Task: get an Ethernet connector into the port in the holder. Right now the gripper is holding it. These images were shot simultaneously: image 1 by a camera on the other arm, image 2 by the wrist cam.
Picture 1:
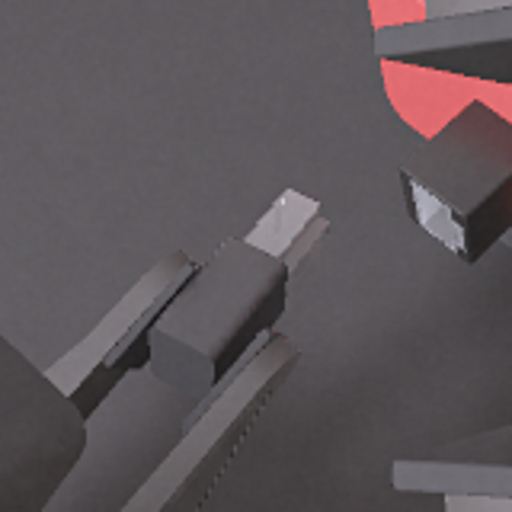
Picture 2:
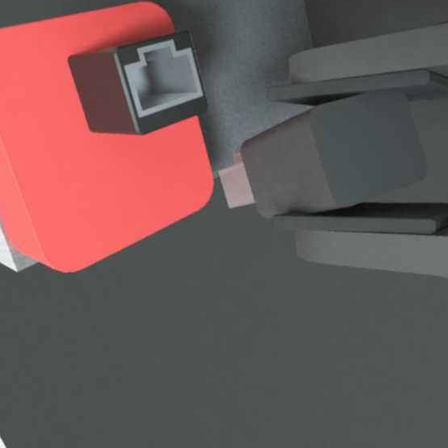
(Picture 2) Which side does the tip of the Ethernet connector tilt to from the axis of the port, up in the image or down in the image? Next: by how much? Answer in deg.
12 degrees down
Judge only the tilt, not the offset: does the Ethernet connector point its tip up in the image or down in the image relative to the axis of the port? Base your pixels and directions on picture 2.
Down
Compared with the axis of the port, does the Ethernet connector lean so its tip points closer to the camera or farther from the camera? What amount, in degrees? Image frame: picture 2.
20 degrees farther
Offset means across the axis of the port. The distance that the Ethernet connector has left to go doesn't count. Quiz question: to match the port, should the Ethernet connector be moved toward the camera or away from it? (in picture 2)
Toward it
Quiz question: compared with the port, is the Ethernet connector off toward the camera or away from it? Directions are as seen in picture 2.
Away from it
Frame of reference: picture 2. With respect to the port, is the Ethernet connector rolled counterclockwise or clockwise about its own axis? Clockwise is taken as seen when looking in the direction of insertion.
Clockwise
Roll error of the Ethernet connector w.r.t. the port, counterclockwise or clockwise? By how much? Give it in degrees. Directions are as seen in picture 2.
6 degrees clockwise
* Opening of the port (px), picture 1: [434, 217]
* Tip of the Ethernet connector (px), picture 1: [302, 216]
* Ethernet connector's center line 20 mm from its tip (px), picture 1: [241, 293]
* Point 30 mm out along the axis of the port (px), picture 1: [306, 335]
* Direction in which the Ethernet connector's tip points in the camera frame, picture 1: [0.45, -0.65, 0.61]
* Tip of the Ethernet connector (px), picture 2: [253, 180]
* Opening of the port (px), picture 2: [165, 81]
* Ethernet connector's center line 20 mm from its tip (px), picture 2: [304, 165]
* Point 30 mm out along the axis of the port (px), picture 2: [281, 73]
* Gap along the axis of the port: 13.9 mm
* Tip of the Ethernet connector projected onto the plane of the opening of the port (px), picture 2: [206, 174]
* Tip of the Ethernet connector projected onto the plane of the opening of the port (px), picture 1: [359, 166]
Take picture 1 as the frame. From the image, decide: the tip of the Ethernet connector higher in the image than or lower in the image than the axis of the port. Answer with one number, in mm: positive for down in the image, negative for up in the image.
-15.3
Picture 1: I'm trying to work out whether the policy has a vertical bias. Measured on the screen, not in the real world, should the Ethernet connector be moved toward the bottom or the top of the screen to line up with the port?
Bottom
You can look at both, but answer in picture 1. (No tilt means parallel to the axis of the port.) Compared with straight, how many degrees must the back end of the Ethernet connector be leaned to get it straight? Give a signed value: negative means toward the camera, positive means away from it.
+21°
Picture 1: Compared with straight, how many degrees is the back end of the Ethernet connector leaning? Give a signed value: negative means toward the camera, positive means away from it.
-21°
